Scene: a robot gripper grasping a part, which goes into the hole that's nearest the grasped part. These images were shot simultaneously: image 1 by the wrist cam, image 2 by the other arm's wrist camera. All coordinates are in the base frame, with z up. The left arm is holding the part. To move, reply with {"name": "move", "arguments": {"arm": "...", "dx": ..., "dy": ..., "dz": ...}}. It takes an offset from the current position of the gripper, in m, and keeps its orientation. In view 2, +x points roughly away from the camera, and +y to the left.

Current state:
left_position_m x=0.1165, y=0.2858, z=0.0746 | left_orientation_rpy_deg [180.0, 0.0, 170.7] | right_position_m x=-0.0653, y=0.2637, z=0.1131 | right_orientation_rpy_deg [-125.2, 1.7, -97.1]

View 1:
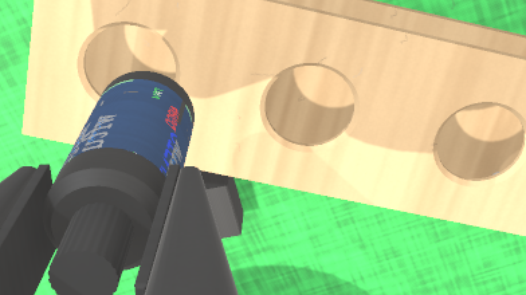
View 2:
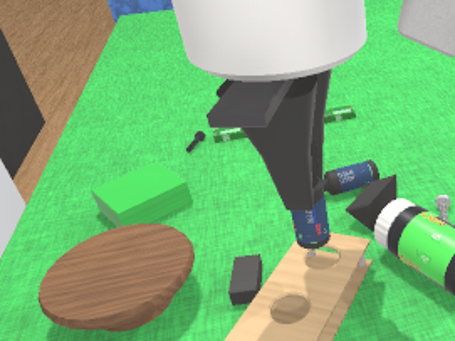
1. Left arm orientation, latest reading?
[180.0, 0.0, 170.7]
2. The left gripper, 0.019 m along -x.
{"name": "move", "arguments": {"arm": "left", "dx": -0.0190, "dy": 0.0000, "dz": 0.0000}}
